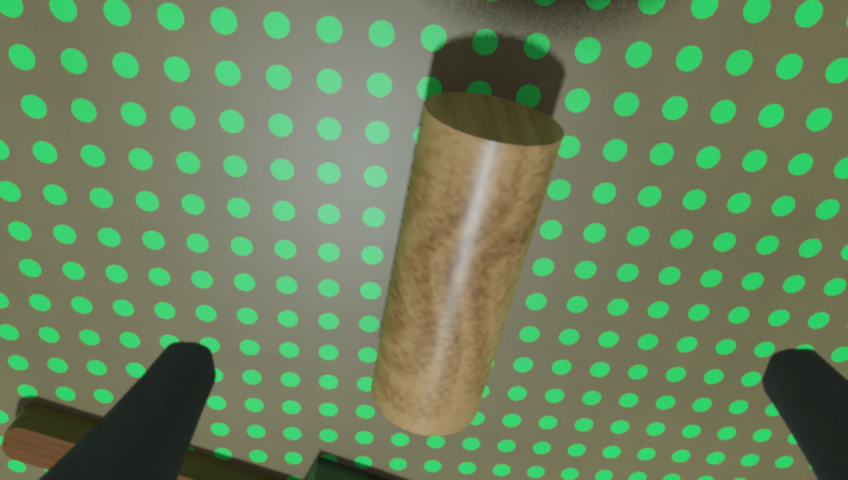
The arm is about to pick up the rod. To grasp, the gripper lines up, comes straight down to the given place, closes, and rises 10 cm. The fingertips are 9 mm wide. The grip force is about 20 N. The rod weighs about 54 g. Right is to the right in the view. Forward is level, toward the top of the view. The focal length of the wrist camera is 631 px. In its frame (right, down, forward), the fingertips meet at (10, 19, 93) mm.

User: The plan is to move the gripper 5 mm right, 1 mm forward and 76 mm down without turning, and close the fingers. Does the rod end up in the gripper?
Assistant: Yes

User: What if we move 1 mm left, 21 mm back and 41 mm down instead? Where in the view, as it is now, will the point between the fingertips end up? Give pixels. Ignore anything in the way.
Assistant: (466, 313)

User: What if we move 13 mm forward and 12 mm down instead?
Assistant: (487, 248)
